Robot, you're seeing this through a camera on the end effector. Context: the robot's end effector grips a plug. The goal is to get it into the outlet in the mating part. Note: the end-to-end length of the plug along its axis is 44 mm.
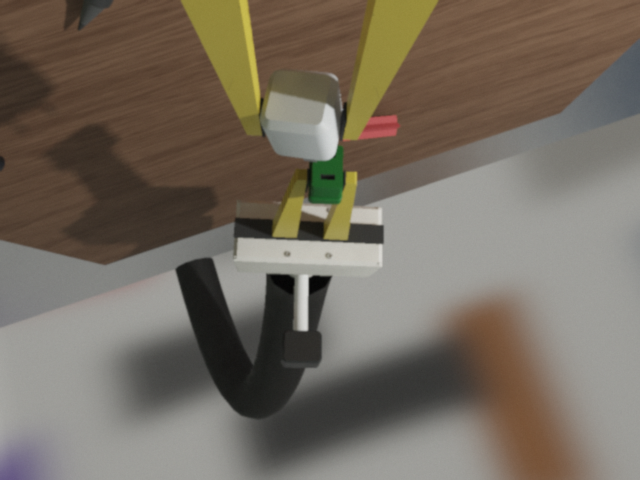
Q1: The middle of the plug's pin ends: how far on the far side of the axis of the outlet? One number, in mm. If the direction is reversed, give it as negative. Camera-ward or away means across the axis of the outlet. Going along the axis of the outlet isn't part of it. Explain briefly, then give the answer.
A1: Tip at [313, 148], outlet at [327, 165]
Gap along the axis ≈ 23.7 mm
Pushed straight in, it lands at [311, 168]
Its miss has a component of 4.5 px closer to the camera
Scale that way ≈ 1.76 px/mm
Offset = 4.5 / 1.76 = 2.6 mm
=> -2.6

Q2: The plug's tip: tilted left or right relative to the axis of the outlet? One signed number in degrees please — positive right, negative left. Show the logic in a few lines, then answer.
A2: Tip at [313, 148]
30 mm back along its center line: [303, 115]
If it were straight, that would be at [316, 115]
The difference has a component of 12.6 px left
At about 2.46 px/mm, that's 12.6 / 2.46 = 5.1 mm
Its tail end leans asin(5.1 / 30) = 10° that way, so its tip points right
=> 10

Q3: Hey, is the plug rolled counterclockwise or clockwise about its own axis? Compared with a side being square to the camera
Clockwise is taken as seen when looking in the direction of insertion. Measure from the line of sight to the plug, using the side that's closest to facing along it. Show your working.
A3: Across its tip, its midline runs from [307, 147] to [319, 148]
Square to the camera, that would run from [307, 150] to [319, 146]
So it's rolled about 27° clockwise
=> Clockwise

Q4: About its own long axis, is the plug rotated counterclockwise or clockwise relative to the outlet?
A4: Clockwise

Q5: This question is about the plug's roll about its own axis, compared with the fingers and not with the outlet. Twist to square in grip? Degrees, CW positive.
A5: -10°
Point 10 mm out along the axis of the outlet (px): [329, 157]
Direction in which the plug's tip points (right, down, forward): [0.12, 0.24, 0.96]
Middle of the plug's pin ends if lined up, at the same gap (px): [331, 145]
